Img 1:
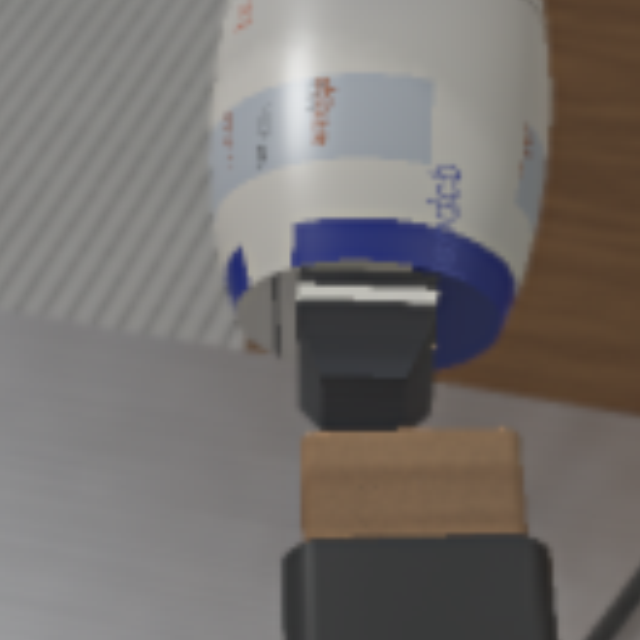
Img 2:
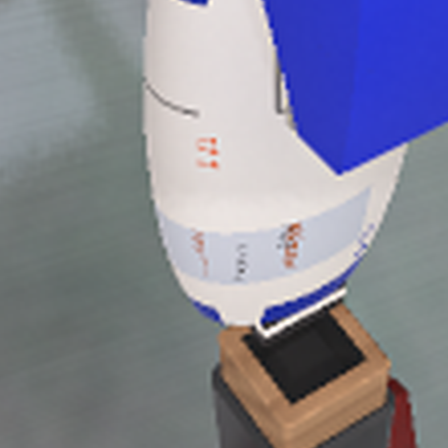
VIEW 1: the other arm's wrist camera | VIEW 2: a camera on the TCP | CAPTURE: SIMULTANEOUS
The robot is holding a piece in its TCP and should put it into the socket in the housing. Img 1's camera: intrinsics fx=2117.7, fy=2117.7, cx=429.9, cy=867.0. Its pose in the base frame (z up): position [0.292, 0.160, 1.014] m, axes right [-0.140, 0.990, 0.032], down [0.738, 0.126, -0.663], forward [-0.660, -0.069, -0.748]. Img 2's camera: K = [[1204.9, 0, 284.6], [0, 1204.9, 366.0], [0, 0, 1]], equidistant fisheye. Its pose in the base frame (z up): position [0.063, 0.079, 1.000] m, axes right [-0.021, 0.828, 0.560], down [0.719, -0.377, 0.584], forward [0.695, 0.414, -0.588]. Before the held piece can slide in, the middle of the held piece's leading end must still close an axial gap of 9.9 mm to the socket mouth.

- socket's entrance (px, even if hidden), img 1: [409, 495]
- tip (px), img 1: [363, 405]
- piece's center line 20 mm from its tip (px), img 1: [374, 223]
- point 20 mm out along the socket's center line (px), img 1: [398, 295]
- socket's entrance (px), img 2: [303, 348]
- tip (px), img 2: [276, 312]
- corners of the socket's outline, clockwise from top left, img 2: [240, 337], [315, 293], [368, 359], [291, 406]
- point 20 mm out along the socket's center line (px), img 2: [305, 259]
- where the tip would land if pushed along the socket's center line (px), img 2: [276, 353]
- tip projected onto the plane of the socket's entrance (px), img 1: [367, 506]
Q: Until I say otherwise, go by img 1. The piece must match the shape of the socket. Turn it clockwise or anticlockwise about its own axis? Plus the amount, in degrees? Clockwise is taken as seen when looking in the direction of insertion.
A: 1° clockwise
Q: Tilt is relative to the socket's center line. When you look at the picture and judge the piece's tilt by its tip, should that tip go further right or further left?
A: The tip should go further right.
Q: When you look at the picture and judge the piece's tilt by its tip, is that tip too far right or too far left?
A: The tip is too far left.
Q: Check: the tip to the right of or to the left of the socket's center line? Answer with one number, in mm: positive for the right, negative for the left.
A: -3
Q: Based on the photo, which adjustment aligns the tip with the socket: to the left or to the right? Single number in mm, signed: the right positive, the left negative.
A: 3
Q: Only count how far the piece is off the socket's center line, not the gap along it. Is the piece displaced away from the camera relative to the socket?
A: Yes
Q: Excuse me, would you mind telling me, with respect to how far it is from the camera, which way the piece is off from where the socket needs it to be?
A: Too far from the camera
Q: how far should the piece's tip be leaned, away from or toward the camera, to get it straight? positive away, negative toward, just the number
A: +2°
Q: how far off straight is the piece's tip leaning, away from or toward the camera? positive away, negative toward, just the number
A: -2°
